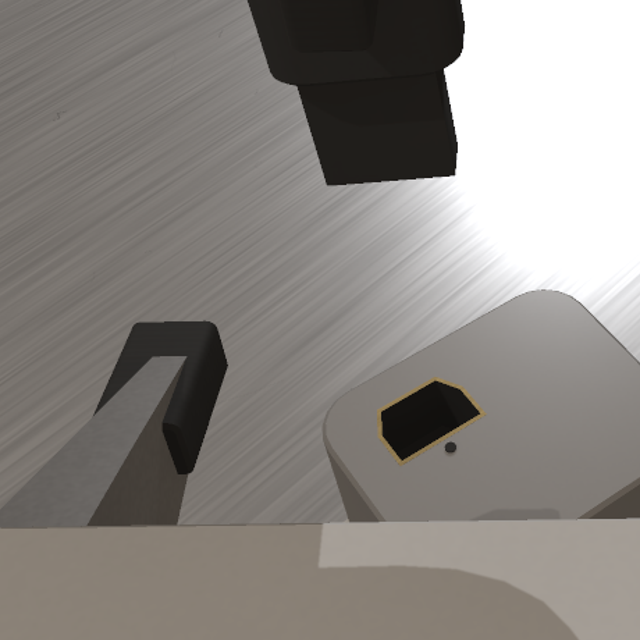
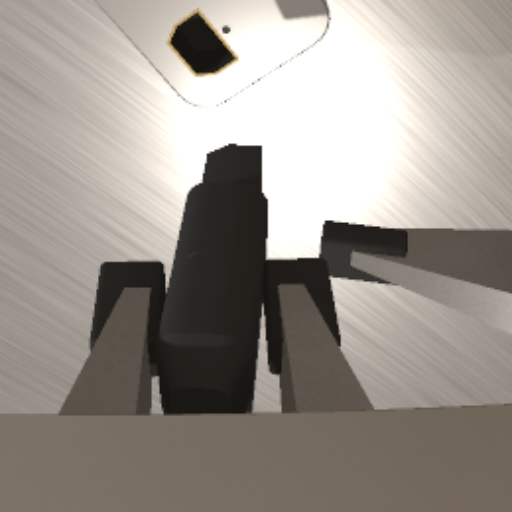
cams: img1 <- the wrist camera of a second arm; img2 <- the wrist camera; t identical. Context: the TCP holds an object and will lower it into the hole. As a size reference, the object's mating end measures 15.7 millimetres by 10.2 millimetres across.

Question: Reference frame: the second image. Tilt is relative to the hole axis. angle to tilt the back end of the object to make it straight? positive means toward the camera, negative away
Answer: +5°

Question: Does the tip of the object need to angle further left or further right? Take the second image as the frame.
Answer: Further left

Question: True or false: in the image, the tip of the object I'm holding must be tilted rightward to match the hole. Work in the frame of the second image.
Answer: False

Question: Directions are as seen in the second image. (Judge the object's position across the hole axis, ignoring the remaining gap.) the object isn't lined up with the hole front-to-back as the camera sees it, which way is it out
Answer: forward, toward the camera

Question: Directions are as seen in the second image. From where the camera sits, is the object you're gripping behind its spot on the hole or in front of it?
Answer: In front

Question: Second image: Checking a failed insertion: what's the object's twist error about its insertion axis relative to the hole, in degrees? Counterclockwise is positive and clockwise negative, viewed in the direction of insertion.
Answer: -36°

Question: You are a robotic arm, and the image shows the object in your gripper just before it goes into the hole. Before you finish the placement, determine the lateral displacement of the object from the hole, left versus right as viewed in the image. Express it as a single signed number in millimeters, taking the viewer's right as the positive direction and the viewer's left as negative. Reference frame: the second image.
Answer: +7.2 mm
